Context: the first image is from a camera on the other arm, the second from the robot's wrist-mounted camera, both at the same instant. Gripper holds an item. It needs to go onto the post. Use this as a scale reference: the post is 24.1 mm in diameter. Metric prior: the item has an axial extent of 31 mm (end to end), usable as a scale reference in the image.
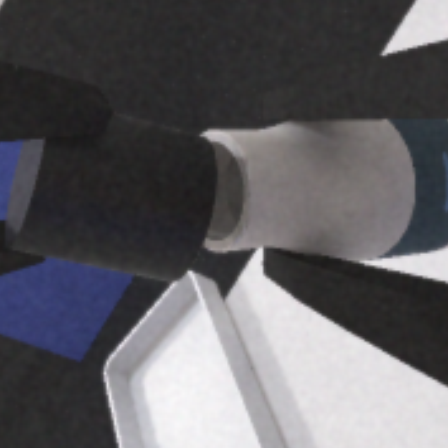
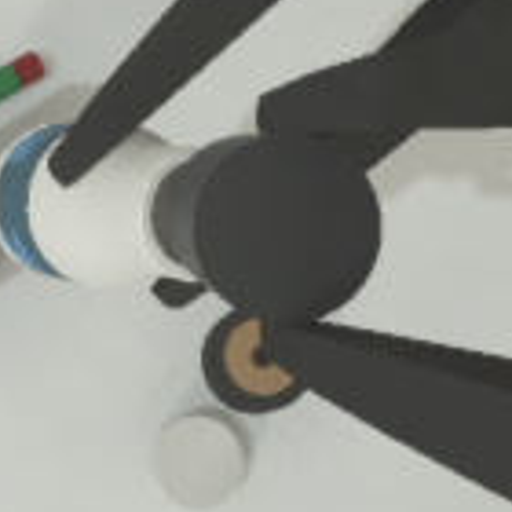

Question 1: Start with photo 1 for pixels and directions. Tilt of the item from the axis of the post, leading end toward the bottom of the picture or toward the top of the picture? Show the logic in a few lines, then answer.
Leading end at (186, 208)
30 mm back along its center line: (31, 172)
If it were straight, that would be at (39, 218)
The difference has a component of 47.3 px toward the top of the picture
At about 5.8 px/mm, that's 47.3 / 5.8 = 8.2 mm
Its back end leans asin(8.2 / 30) = 16° that way, so its leading end points toward the bottom of the picture
Answer: down
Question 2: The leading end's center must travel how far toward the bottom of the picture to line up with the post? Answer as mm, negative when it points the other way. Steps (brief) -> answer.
Leading end at (186, 208), post at (212, 190)
Gap along the axis ≈ 8.7 mm
Pushed straight on, it lands at (222, 205)
Its miss has a component of 15.6 px toward the bottom of the picture
Scale that way ≈ 5.11 px/mm
Offset = 15.6 / 5.11 = 3.1 mm
Answer: -3.1
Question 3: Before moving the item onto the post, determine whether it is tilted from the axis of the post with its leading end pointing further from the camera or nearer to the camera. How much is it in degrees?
14 deg nearer
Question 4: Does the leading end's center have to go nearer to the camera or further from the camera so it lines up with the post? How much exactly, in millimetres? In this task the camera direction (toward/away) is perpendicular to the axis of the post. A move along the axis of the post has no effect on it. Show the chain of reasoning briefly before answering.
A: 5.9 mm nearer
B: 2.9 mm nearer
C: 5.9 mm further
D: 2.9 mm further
Photo 1: leading end at (186, 208), post at (212, 190)
Photo 2: leading end at (245, 215), post at (199, 214)
Let g be the gap along the axis, d the offset away from photo 1's camera, and s the offset downward in photo 1
s ≈ 3.1 mm
In photo 1 it looks 5.1 mm out along the axis: 0.8 g + 0.6 d - 0.01 s = 5.1
In photo 2 it looks 8.0 mm out along the axis: 0.51 g - 0.48 d + 0.72 s = 8.0
Solving: g = 8.6 mm, d = -2.9 mm
Answer: D
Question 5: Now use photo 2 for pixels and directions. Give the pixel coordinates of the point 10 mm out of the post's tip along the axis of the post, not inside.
(229, 217)
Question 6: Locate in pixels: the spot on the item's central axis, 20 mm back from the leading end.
(271, 223)
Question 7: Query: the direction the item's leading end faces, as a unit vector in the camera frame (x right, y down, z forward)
[-0.05, 0.00, 1.00]
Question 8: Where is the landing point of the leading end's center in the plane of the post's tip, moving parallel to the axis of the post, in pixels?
(219, 212)
